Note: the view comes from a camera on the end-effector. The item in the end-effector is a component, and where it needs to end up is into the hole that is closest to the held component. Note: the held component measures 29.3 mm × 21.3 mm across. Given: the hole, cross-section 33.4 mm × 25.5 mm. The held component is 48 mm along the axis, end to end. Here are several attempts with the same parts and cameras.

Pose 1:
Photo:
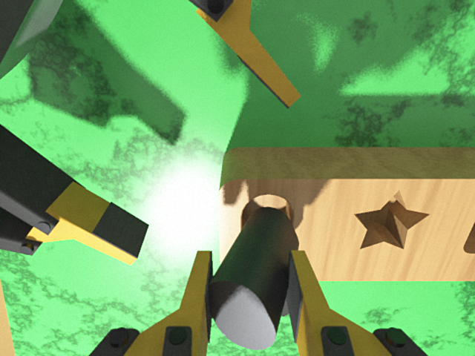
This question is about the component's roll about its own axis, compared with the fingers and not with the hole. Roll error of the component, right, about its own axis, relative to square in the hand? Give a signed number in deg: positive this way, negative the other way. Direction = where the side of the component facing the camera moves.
-26
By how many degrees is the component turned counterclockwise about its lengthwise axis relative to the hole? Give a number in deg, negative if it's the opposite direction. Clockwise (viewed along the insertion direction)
26
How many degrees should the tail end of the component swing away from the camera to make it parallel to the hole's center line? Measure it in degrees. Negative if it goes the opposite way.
6
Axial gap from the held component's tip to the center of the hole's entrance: 8 mm

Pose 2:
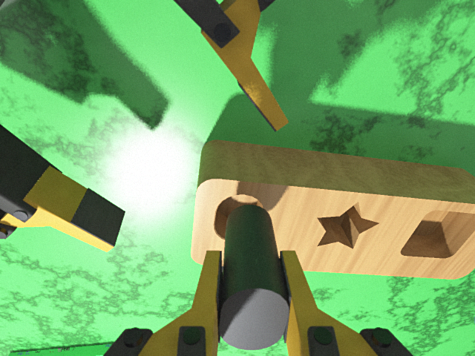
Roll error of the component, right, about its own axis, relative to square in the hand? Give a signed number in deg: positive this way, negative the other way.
6
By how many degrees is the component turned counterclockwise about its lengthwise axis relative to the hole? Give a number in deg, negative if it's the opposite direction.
2
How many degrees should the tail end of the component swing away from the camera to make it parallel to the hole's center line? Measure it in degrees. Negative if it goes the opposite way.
8
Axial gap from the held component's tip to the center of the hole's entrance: 15 mm

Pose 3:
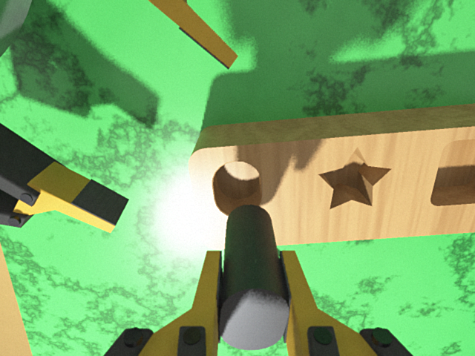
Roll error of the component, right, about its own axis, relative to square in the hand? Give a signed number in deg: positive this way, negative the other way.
6
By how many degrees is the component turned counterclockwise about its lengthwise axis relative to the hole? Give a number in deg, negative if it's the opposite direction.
-10
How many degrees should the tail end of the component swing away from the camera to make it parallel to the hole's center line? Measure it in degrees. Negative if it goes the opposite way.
0
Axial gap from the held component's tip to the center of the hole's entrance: 21 mm

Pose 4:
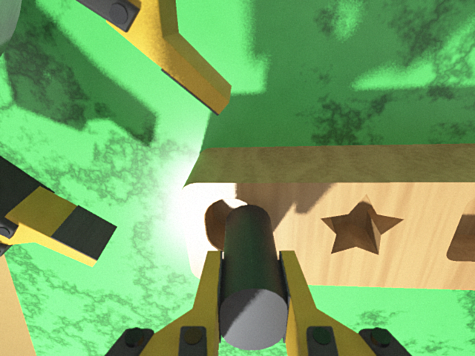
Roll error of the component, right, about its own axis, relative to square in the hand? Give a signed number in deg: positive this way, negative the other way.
0
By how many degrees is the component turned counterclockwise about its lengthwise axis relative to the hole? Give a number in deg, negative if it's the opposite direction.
-3
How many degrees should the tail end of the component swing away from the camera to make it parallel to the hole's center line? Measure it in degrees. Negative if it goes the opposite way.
3
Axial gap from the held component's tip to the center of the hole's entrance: 3 mm

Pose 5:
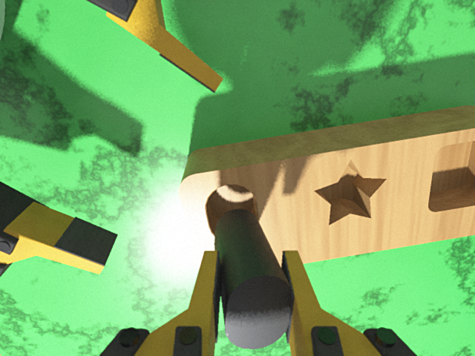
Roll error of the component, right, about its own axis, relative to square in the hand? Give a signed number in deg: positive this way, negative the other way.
6
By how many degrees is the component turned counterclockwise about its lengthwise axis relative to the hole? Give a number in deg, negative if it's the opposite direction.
-15
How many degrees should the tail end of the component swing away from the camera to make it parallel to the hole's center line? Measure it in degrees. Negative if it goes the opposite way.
3
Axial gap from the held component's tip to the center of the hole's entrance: 10 mm

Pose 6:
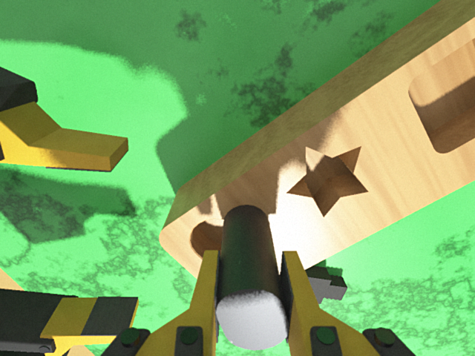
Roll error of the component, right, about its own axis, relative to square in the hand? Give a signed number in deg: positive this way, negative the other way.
-16
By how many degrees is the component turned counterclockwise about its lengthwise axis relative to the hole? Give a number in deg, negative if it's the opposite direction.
-21
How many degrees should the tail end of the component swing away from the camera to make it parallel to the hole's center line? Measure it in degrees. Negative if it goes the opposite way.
0
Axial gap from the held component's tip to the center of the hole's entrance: 1 mm

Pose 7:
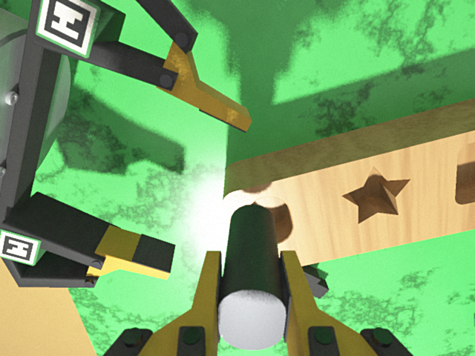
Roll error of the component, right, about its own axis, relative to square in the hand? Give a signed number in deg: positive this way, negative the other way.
0
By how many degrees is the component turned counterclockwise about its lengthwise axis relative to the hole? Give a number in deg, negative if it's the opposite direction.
-17
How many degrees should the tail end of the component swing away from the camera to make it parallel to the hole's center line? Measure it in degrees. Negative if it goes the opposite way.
0
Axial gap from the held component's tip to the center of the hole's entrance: 26 mm
